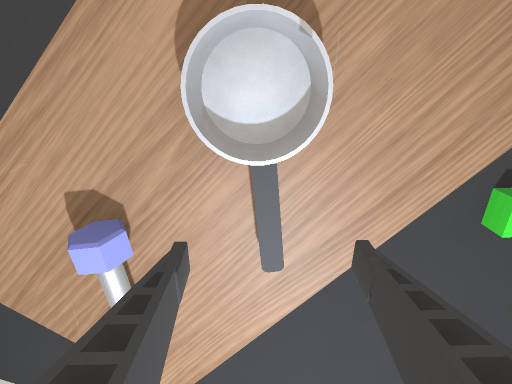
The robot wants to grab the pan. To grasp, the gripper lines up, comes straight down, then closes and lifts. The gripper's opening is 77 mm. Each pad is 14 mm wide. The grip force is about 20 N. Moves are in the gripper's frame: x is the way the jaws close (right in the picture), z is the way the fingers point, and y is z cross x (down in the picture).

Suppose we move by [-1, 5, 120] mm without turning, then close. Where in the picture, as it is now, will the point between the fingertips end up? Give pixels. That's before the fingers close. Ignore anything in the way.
[259, 175]

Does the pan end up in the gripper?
Yes.

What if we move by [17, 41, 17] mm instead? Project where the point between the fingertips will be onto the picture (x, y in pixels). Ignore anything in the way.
[296, 295]

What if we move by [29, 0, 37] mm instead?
[315, 216]

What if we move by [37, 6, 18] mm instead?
[336, 243]

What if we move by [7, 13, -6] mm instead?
[285, 284]

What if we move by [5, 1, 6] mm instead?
[280, 250]

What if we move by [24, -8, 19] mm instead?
[315, 218]

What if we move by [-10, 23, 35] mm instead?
[249, 252]
